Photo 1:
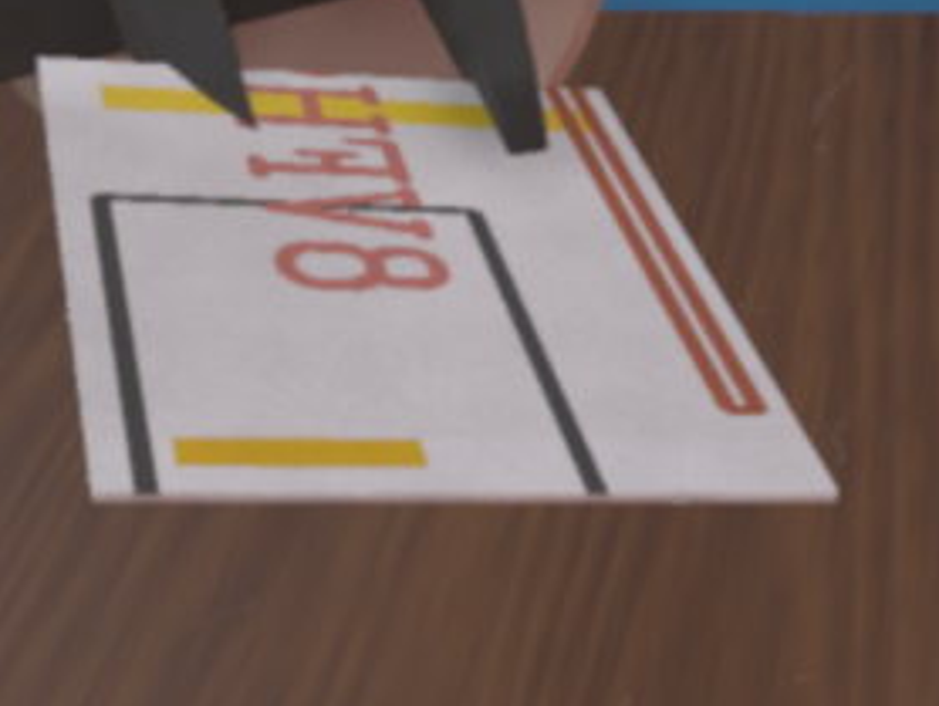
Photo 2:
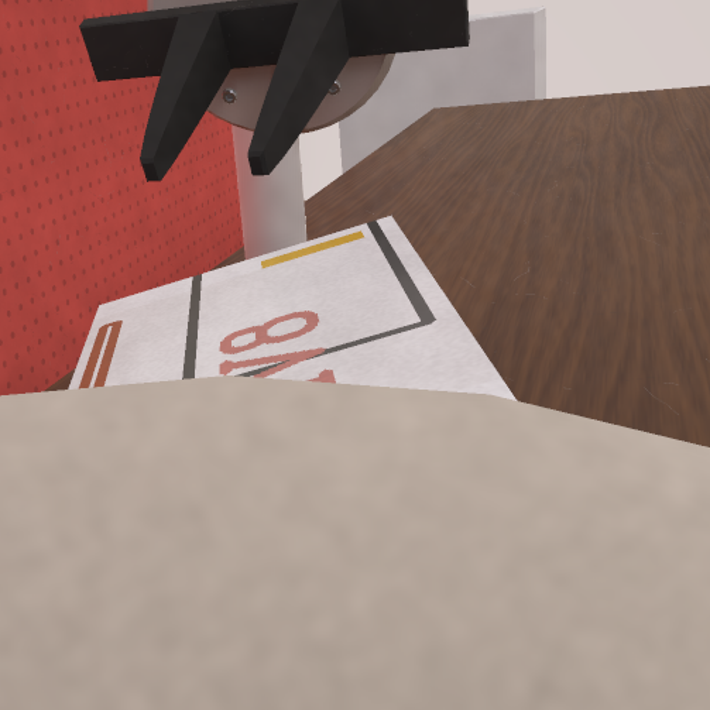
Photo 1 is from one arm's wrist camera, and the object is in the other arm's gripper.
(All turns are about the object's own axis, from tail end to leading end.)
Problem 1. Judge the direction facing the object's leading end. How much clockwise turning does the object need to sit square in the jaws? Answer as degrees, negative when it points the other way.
-17

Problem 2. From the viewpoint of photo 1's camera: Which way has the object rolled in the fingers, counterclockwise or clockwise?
clockwise

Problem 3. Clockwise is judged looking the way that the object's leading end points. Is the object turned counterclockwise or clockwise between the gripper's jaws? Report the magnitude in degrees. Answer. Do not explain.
counterclockwise, 17°

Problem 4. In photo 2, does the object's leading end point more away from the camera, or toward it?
away

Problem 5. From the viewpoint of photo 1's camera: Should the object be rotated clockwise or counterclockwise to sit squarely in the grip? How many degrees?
counterclockwise, 17°
